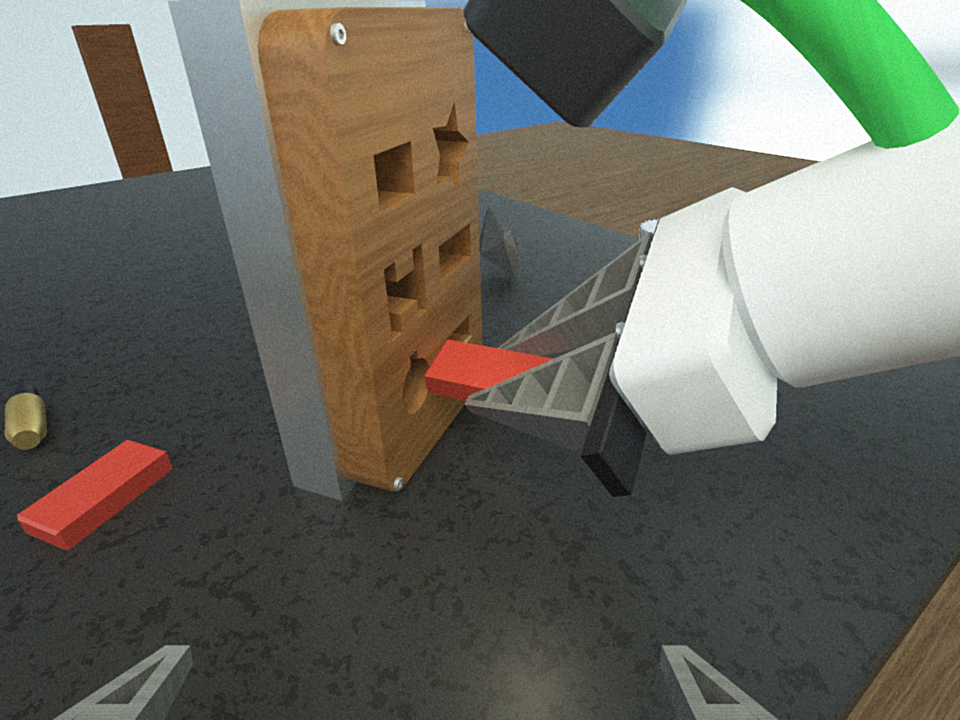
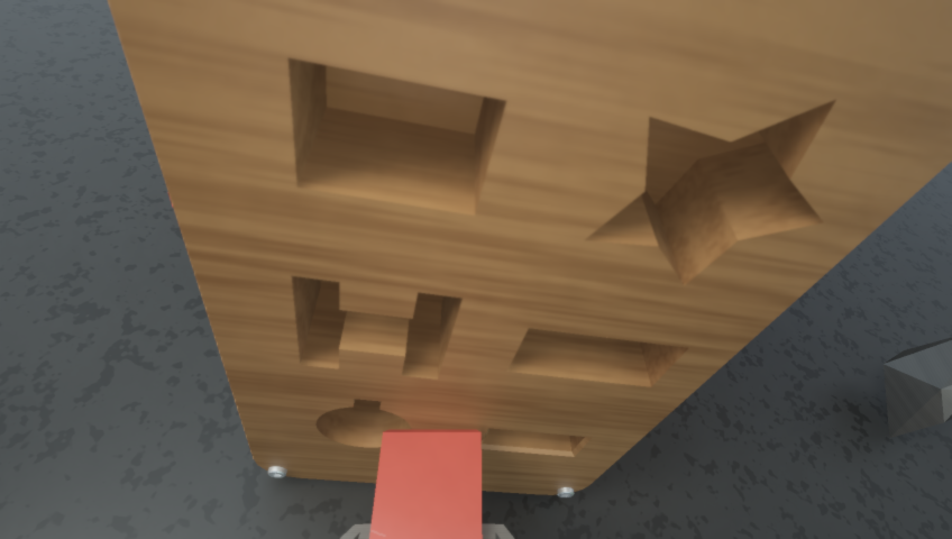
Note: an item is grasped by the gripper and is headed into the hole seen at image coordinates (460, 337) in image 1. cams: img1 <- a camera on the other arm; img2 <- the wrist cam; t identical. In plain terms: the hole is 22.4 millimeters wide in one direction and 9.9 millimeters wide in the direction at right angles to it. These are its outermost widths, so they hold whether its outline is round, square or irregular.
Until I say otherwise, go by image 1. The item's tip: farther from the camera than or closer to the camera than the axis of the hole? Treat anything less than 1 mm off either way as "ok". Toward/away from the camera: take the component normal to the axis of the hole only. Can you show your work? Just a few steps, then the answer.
Image 1: leading end at (435, 365), hole at (460, 337)
Image 2: leading end at (433, 435), hole at (533, 443)
Let g be the gap along the axis, d the offset away from image 1's camera, and s the offset downward in image 1
s ≈ 12.6 mm
In image 1 it looks -7.3 mm out along the axis: 0.93 g + 0.38 d - 0.01 s = -7.3
In image 2 it looks -22.1 mm across the axis (right is positive): 0.62 d - 0.78 s = -22.1
Solving: g = 0.4 mm, d = -19.8 mm
Answer: closer
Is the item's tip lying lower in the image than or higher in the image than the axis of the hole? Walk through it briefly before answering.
Leading end at (435, 365), hole at (460, 337)
Gap along the axis ≈ 0.2 mm
Pushed straight in, it lands at (435, 365)
Its miss has a component of 31.8 px down in the image
Scale that way ≈ 2.51 px/mm
Offset = 31.8 / 2.51 = 12.7 mm
Answer: lower
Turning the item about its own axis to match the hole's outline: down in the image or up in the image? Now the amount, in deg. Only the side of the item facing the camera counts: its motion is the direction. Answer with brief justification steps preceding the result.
Across its leading end, its midline runs from (425, 382) to (446, 349)
Matched to the hole, that would run from (424, 377) to (446, 353)
So it's rolled about 12° down in the image
Answer: 12 degrees up
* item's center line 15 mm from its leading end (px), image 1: (472, 372)
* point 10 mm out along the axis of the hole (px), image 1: (482, 341)
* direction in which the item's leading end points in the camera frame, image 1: [-0.92, -0.18, 0.34]
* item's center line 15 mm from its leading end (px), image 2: (429, 506)
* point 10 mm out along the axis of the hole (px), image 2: (537, 488)
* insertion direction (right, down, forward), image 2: [0.00, -0.75, 0.66]
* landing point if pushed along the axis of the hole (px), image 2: (433, 434)
